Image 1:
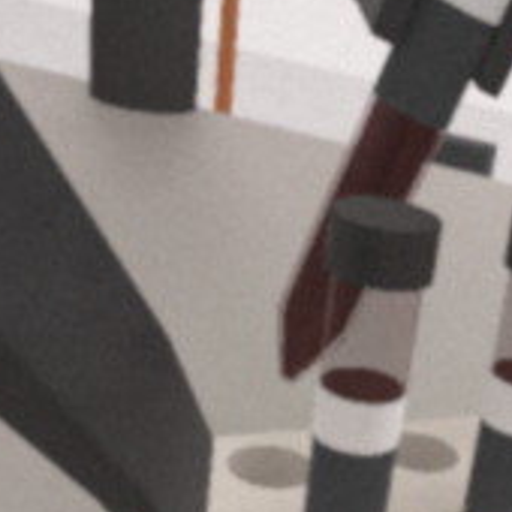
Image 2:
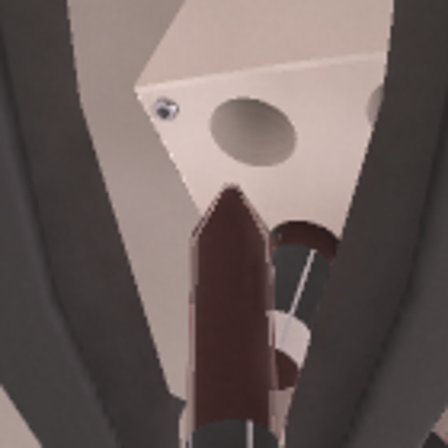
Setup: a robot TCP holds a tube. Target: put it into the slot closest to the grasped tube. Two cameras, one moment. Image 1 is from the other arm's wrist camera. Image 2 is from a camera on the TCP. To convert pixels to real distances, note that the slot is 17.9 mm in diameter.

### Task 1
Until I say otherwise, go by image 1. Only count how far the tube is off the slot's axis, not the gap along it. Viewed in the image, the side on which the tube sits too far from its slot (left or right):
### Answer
Right

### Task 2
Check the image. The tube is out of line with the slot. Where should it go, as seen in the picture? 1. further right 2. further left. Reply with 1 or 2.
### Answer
2

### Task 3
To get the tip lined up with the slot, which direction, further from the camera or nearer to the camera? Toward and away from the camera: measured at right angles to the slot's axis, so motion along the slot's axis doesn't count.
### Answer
Nearer

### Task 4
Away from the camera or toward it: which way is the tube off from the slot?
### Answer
away

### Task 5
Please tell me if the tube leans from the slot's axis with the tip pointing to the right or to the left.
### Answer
Left

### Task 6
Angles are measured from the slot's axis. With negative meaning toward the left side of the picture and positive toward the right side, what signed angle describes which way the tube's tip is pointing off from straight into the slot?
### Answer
-17°
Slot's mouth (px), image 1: (272, 466)
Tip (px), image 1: (286, 378)
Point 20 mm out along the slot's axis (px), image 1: (281, 375)
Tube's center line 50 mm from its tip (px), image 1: (395, 141)
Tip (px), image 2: (231, 189)
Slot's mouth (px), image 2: (252, 133)
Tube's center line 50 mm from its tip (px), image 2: (232, 412)
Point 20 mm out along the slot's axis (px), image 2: (223, 199)
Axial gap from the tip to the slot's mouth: 18.8 mm
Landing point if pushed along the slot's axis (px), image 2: (258, 128)
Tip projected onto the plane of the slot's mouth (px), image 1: (277, 462)
